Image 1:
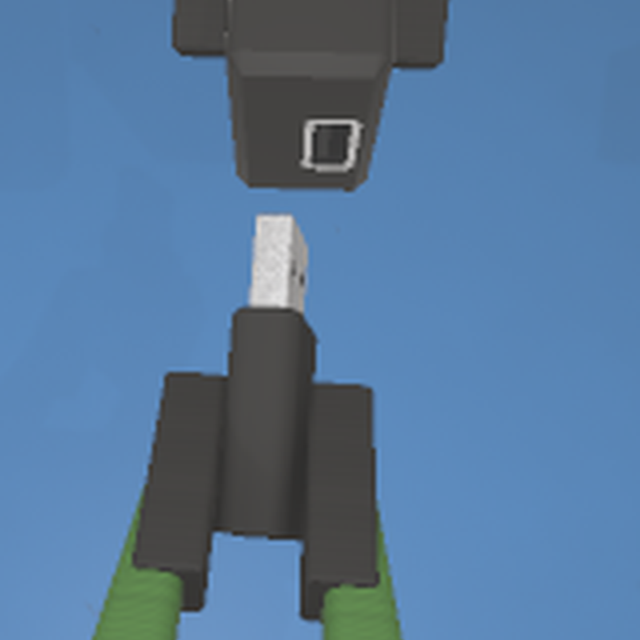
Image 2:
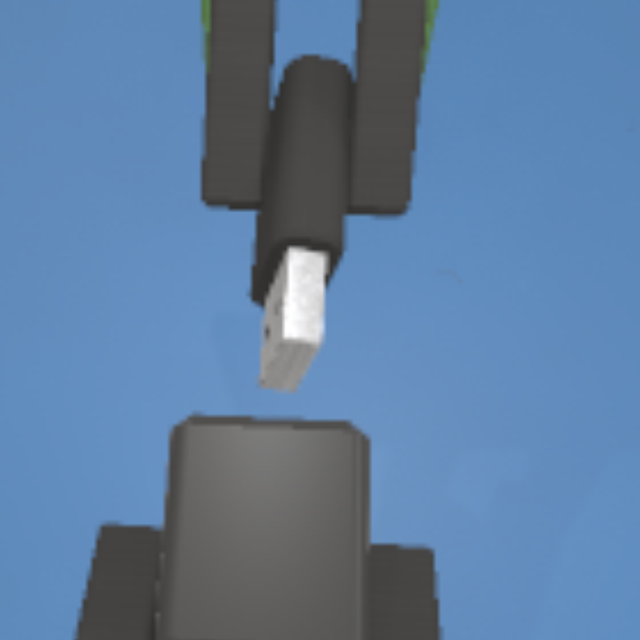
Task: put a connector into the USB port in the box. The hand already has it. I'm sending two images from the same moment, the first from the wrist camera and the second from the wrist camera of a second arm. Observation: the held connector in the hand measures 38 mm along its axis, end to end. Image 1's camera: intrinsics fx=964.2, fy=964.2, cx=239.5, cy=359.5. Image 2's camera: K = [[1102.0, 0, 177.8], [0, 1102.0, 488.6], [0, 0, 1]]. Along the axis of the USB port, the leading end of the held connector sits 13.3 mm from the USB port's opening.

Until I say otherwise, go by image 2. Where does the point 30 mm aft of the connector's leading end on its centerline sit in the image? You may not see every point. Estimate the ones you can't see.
(303, 155)
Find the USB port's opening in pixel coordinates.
(232, 483)
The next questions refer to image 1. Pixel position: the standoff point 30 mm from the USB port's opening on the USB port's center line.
(324, 368)
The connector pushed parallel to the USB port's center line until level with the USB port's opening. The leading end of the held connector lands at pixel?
(287, 133)
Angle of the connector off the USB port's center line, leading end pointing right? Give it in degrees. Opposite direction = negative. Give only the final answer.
+2
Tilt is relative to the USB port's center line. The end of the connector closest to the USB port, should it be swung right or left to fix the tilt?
It should be swung left.
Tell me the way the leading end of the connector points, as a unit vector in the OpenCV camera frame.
[0.08, -0.98, 0.21]
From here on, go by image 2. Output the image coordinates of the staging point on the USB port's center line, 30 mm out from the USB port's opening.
(244, 255)
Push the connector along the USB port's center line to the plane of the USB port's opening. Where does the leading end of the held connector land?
(285, 475)
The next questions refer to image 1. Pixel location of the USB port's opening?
(330, 145)
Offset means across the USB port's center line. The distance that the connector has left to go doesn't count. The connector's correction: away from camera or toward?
Away from the camera.
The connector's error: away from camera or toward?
Toward the camera.
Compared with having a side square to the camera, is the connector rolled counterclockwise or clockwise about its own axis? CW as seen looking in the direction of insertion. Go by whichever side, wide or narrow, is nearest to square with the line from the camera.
Counterclockwise
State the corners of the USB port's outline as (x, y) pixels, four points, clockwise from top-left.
(313, 123), (353, 124), (345, 166), (310, 165)
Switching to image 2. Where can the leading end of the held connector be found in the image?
(288, 367)
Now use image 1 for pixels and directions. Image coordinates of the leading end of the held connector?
(283, 230)
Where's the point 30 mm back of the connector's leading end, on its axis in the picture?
(266, 469)
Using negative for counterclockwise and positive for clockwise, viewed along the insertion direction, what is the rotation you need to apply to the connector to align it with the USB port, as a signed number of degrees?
+11°
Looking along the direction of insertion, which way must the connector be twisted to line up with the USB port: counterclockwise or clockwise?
clockwise
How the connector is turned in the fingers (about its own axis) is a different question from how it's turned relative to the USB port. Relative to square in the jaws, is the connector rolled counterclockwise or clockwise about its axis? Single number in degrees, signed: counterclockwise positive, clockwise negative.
+12
